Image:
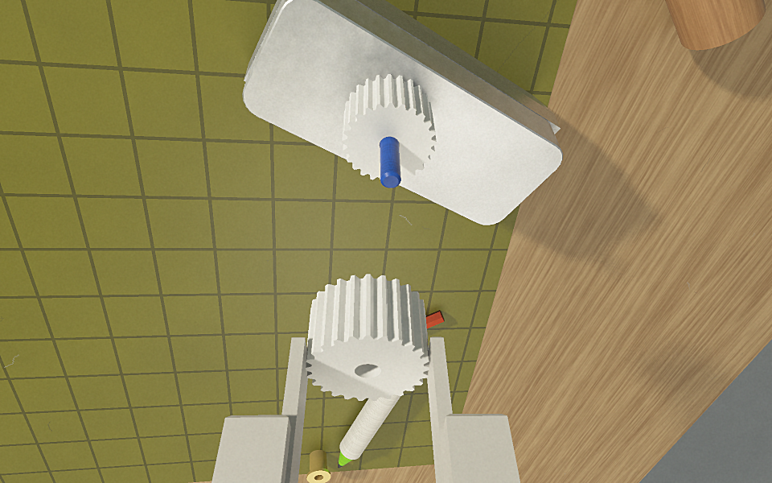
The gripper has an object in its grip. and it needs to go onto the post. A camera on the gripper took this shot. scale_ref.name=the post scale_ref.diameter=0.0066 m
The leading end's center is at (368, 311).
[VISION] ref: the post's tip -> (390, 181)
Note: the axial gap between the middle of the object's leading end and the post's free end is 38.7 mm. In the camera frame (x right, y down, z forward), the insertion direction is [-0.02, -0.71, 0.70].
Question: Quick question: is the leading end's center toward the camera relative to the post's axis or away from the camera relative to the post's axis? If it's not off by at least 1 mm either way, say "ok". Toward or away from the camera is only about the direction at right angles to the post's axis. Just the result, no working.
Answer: away
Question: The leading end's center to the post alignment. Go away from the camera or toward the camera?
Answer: toward
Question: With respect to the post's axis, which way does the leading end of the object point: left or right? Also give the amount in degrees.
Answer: 0°
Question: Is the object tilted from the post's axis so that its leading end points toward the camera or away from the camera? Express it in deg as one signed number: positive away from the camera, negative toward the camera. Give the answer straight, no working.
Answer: 0
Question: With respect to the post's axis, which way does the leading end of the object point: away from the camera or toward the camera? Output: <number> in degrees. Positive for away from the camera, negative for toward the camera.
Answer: 0
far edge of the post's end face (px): (390, 187)
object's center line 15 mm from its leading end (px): (367, 357)
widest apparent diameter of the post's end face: 15 px
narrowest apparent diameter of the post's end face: 12 px
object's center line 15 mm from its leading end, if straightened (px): (367, 357)
